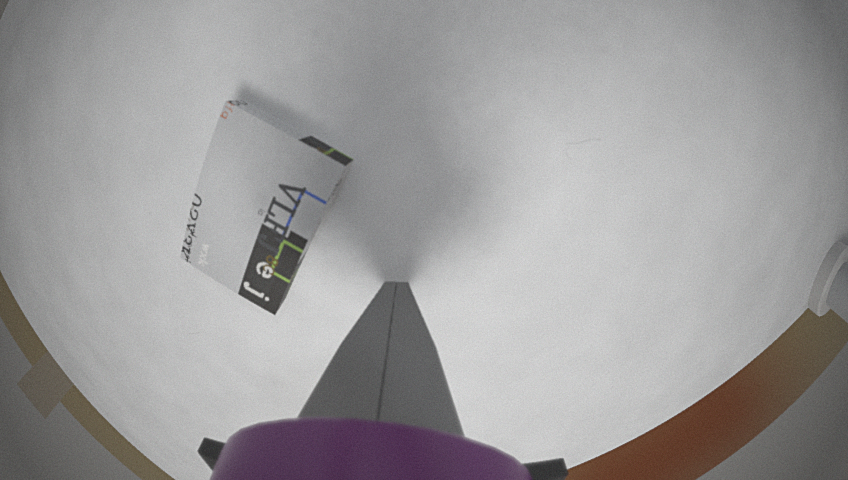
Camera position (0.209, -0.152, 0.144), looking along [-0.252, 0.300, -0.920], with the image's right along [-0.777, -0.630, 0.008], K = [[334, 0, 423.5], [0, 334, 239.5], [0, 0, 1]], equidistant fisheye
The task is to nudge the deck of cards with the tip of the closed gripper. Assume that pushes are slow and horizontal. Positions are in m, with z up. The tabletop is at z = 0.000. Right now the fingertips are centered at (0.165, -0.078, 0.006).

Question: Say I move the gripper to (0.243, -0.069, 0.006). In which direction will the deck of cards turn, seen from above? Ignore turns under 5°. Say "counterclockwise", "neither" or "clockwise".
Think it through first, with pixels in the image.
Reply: The push goes from (396, 290) to (256, 210).
In the image, it goes mostly left.
The center of mass is at (254, 211).
The push's line passes through the center of mass.
Pushing left, through the center of mass, slides it with almost no turn.
Answer: neither

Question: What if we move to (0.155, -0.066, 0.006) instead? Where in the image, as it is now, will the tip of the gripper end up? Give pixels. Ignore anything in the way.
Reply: (396, 316)

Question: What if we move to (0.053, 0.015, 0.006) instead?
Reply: (443, 447)
